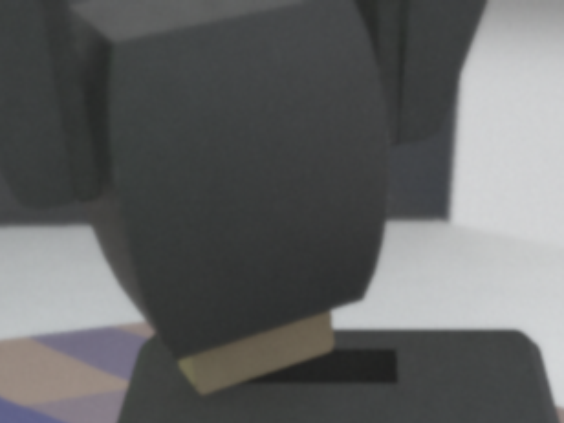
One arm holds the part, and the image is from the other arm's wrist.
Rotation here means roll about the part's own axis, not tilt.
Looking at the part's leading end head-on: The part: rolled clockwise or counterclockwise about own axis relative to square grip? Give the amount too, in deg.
3.1 degrees clockwise
